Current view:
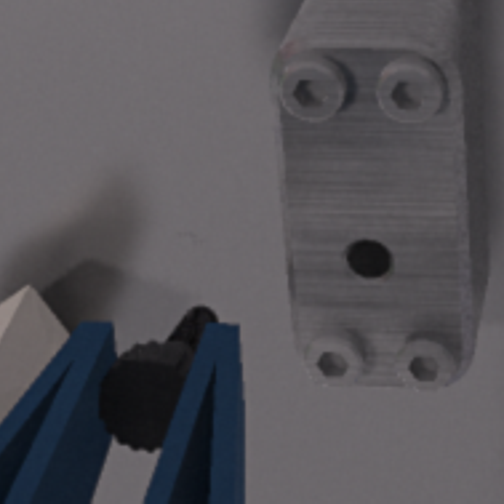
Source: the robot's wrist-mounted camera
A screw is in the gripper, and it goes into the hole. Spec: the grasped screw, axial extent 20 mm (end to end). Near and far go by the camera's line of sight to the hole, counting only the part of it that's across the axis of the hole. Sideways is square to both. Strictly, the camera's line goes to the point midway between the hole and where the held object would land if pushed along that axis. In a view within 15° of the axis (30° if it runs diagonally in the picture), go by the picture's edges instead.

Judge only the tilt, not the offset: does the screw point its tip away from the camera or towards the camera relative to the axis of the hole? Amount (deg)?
away, 13.7°

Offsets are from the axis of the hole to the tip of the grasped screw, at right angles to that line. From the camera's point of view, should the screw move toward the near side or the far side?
Toward the near side.

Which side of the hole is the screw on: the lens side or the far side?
the far side

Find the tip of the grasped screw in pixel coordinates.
[201, 322]

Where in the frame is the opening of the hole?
[368, 262]

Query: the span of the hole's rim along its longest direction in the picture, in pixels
45 px

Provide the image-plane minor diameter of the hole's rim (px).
37 px

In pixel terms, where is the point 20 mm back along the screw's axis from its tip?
[145, 404]

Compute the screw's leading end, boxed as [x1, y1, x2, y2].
[183, 304, 219, 340]

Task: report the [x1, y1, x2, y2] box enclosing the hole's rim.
[346, 243, 390, 281]

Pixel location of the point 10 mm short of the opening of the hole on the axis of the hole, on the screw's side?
[350, 317]

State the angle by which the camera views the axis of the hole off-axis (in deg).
35.7°

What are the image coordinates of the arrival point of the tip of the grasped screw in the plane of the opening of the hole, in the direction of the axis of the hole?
[222, 276]

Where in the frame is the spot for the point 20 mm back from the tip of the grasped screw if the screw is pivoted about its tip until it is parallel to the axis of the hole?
[142, 450]
